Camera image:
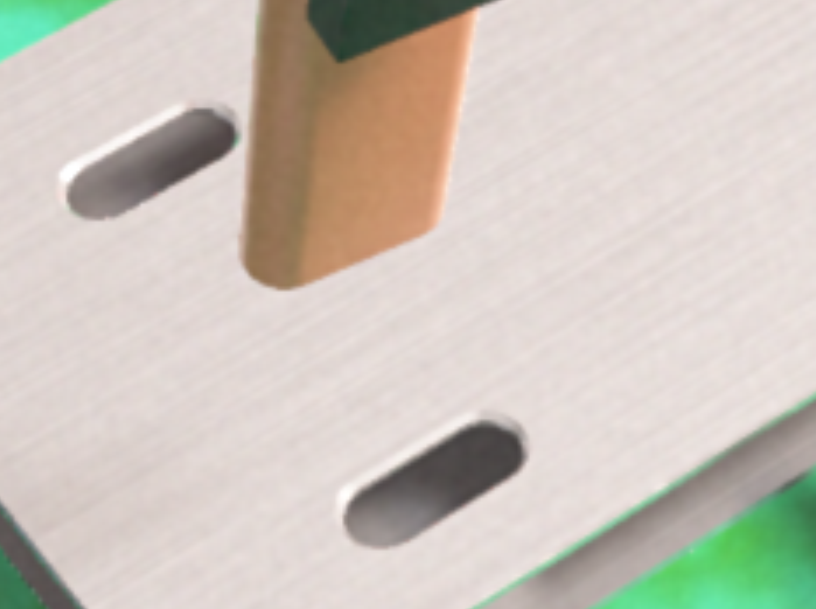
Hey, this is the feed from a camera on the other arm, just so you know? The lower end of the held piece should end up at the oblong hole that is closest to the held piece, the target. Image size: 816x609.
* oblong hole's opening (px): (432,479)
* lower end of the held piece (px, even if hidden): (341,233)
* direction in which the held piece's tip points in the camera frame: [-0.15, 0.44, 0.89]
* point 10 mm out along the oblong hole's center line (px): (425,423)
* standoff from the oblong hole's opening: 0.0419 m
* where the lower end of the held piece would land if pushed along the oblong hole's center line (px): (382,483)
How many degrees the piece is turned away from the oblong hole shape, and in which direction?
3.6° clockwise
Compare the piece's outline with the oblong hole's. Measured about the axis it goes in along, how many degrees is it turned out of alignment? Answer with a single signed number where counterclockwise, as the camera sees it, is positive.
-3.6 degrees
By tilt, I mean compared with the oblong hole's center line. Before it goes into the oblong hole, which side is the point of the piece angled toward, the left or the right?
It's angled toward the left.
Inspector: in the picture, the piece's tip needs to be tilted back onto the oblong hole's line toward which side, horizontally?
Right
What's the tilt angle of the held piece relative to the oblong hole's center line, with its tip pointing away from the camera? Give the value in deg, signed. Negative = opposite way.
5.7
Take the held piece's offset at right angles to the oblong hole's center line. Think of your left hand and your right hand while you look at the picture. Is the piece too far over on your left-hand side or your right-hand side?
It's too far over on the left-hand side.
